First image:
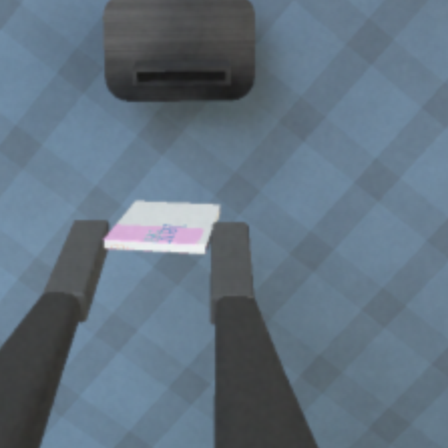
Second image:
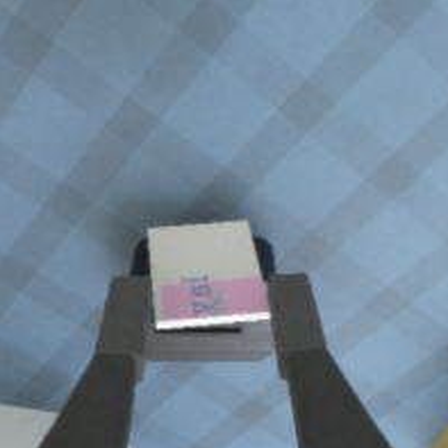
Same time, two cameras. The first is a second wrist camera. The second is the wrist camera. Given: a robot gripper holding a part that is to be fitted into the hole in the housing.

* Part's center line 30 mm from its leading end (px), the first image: (156, 243)
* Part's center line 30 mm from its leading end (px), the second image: (212, 314)
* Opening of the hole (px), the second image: (197, 330)
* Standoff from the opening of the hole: 4 mm
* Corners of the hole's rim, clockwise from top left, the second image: (152, 326), (241, 326), (241, 334), (153, 334)
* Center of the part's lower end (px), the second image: (197, 227)

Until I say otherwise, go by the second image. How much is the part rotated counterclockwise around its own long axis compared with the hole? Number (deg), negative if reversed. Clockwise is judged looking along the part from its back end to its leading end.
0
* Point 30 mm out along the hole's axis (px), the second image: (191, 411)

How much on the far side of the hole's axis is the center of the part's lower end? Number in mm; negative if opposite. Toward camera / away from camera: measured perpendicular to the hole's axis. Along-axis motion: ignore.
-37

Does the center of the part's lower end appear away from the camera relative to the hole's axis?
No
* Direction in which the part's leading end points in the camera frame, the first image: [0.14, -0.09, 0.99]

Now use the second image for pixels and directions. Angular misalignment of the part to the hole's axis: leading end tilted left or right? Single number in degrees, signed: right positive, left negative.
-9
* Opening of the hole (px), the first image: (181, 76)
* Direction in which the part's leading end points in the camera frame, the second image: [-0.12, -0.67, 0.73]
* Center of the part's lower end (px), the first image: (177, 206)
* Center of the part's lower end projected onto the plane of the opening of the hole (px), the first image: (178, 201)
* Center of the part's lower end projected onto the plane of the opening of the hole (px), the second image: (198, 219)
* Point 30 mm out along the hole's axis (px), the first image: (179, 98)

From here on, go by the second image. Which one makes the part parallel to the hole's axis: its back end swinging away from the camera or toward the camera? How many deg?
Toward, 4°

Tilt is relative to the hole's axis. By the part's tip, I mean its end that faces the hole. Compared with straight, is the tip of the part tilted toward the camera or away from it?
The tip is tilted 4° toward the camera.
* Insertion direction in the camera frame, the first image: [0.00, -0.18, 0.98]
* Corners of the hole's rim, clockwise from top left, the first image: (136, 71), (226, 70), (226, 80), (137, 81)

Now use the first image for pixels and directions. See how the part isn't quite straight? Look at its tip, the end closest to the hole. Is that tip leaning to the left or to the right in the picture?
Right

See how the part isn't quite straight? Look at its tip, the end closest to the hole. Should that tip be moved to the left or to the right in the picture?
Left
